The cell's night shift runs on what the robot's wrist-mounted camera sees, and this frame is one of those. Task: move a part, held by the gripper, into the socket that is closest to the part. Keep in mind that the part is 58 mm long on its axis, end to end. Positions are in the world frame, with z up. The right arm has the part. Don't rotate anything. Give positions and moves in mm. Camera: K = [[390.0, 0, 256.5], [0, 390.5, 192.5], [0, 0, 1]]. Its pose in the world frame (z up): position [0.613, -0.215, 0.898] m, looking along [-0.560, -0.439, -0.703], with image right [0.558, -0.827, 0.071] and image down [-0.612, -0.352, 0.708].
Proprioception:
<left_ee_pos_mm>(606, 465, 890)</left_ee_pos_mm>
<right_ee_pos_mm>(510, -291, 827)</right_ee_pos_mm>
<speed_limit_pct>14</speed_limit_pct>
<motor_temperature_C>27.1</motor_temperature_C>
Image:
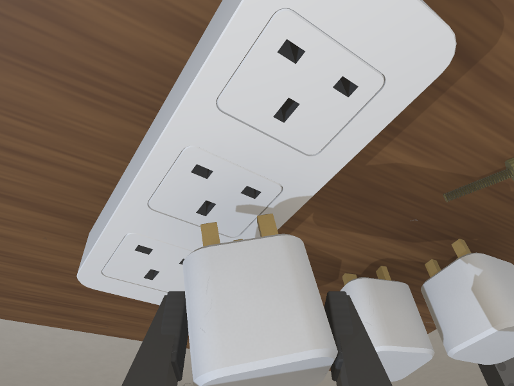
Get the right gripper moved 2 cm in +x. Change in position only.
(20, 0, 0)
